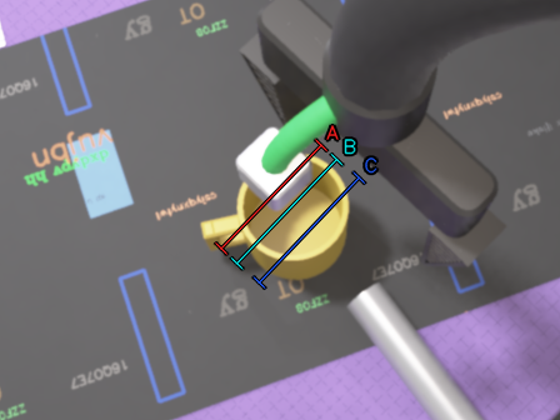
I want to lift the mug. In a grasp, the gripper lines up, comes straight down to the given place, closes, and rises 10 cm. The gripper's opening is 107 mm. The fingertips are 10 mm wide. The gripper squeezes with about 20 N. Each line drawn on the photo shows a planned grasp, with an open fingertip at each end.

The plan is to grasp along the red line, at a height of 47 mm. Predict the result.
It's held firmly, and lifts cleanly.
